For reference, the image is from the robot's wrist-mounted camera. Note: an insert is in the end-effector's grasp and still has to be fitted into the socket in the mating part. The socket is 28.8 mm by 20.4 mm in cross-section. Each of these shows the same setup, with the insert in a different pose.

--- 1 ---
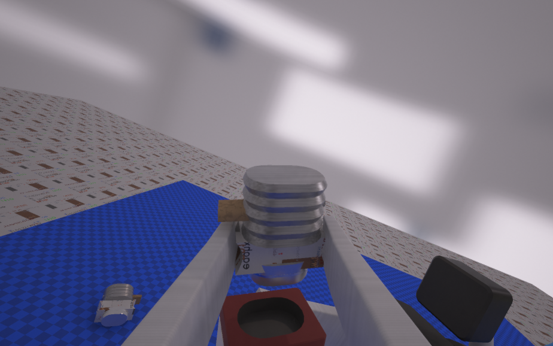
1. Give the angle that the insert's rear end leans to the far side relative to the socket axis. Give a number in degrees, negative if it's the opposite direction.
-5
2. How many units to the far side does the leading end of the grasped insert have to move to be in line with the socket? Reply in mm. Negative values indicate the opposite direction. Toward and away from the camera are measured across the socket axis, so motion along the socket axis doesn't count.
-6.3
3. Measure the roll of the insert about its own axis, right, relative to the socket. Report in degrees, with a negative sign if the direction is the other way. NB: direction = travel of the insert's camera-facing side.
-7

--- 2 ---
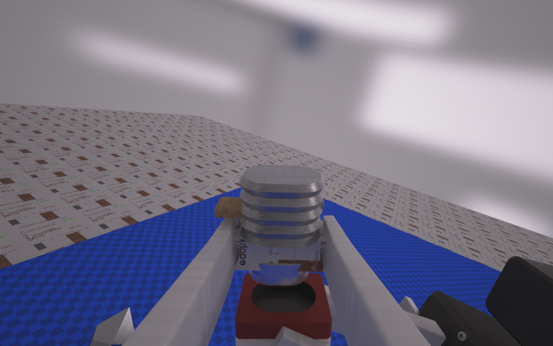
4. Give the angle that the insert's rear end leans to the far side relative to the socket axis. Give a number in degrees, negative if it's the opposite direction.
-2
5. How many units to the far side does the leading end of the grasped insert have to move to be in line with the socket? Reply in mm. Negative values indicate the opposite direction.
+0.1
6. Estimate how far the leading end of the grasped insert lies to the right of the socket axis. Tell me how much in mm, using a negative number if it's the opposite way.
-2.2
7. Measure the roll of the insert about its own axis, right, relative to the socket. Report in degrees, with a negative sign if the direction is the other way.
0

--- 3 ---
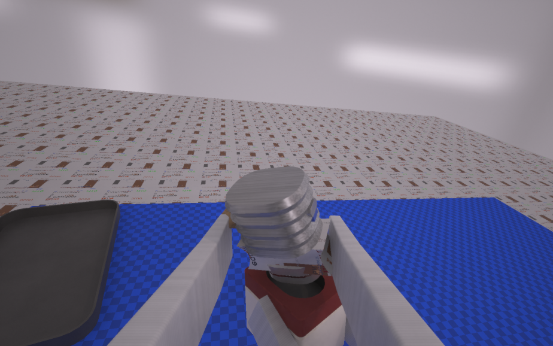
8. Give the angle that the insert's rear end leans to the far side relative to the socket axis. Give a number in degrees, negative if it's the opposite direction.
-14
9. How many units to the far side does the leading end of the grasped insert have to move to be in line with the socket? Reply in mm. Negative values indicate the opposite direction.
-0.8
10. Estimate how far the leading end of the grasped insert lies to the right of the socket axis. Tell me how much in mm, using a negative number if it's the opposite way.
+0.8
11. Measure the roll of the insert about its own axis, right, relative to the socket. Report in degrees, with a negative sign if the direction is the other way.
+28

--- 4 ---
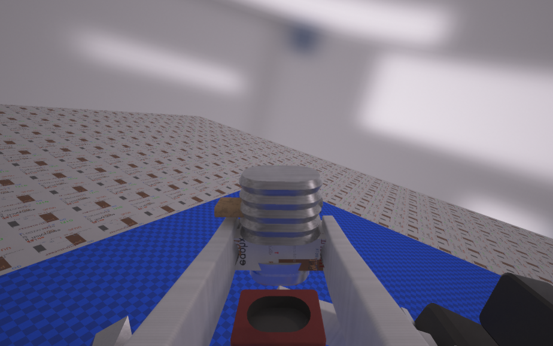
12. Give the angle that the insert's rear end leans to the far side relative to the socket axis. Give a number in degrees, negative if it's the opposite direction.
0
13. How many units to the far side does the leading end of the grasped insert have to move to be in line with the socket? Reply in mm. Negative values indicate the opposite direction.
0.0
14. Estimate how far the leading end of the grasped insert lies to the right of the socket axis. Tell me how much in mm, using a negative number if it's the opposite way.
0.0
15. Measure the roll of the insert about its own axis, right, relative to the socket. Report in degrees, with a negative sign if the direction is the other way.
0
